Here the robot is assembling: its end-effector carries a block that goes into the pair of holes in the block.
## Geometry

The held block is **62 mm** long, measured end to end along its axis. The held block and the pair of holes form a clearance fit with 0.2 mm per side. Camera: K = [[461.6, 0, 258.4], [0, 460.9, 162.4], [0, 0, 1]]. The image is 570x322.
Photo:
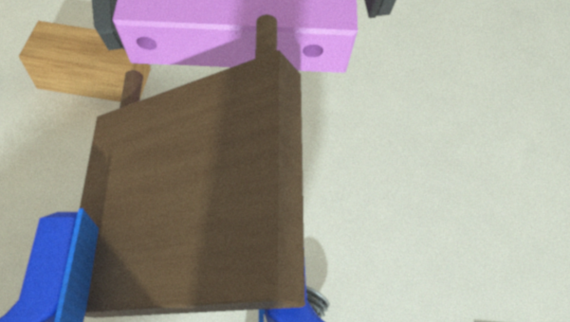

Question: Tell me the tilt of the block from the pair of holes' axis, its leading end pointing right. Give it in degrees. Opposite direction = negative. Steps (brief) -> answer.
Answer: Leading end at x=194, y=49
50 mm back along its center line: x=175, y=248
If it were straight, that would be at x=166, y=248
The difference has a component of 8.8 px right
At about 5.0 px/mm, that's 8.8 / 5.0 = 1.8 mm
Its tail end leans asin(1.8 / 50) = 2° that way, so its leading end points left
Answer: -2
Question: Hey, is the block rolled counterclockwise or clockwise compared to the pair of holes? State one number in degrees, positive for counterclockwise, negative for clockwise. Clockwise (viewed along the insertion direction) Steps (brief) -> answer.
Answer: Across its leading end, its midline runs from x=128, y=76 to x=275, y=16
Matched to the pair of holes, that would run from x=102, y=47 to x=288, y=50
So it's rolled about 32° counterclockwise
Answer: 32
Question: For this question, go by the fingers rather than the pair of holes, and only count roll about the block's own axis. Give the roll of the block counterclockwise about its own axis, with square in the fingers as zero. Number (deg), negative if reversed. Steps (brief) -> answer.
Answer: Across its leading end, its midline runs from x=128, y=76 to x=275, y=16
Square in the fingers, that would run from x=102, y=47 to x=288, y=50
So it's rolled about 32° counterclockwise
Answer: 32
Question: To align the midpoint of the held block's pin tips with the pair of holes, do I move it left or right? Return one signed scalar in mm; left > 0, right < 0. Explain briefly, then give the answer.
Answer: Leading end at x=194, y=49, pair of holes at x=229, y=47
Gap along the axis ≈ 1.4 mm
Pushed straight in, it lands at x=195, y=44
Its miss has a component of 34.0 px left
Scale that way ≈ 4.06 px/mm
Offset = 34.0 / 4.06 = 8.4 mm
Answer: -8.4
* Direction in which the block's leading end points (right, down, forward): [0.02, -0.91, 0.41]
